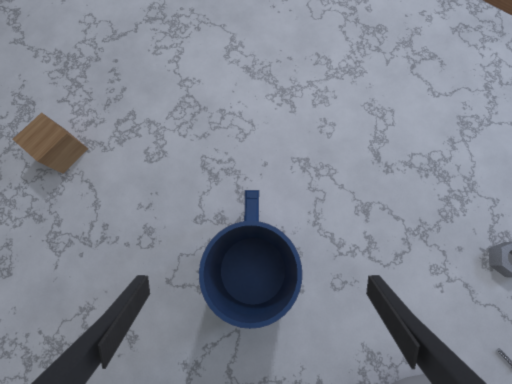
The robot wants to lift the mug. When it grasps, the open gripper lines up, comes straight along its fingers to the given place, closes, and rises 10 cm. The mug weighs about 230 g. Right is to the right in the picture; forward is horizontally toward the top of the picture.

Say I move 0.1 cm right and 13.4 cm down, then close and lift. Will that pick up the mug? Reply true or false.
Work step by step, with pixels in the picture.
Open fingertips: (203, 275) and (314, 275)
Their height above the table: 3.8 cm
Way in: clear.
The fingers overlap it by 7.3 cm from their tips.
Width at the pads: 7.3 cm
Once gripped, the pads press on it head-on.
Weight: about 230 g
Center of mass: (252, 263)
The pads can hold that.
Answer: true
